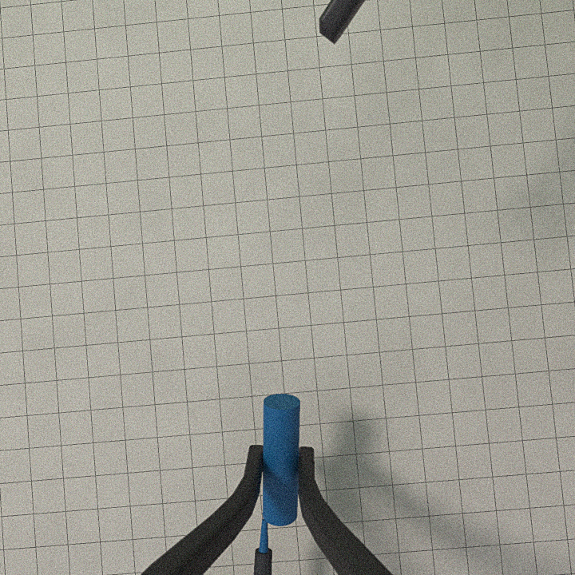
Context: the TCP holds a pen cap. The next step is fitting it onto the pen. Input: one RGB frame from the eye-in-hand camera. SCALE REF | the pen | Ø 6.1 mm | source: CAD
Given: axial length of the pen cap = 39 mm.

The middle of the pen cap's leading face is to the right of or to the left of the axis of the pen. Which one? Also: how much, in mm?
4.7 mm right
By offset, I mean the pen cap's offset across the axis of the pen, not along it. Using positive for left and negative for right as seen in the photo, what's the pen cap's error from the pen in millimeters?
-4.7 mm
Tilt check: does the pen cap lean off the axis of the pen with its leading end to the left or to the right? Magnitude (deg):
1 deg right
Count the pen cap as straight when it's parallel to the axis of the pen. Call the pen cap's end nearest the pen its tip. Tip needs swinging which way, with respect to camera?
Toward the camera.
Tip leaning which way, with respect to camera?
Away from the camera.
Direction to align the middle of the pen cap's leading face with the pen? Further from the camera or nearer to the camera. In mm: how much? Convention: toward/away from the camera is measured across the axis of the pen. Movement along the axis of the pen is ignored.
0.4 mm further
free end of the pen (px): (264, 519)
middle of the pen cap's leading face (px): (279, 515)
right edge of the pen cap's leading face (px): (297, 515)
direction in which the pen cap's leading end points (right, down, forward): [-0.02, 0.97, 0.24]
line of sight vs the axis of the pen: 69 deg
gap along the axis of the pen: 1.6 mm
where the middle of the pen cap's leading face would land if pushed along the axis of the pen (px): (279, 520)
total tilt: 16 deg
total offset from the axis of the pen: 4.8 mm
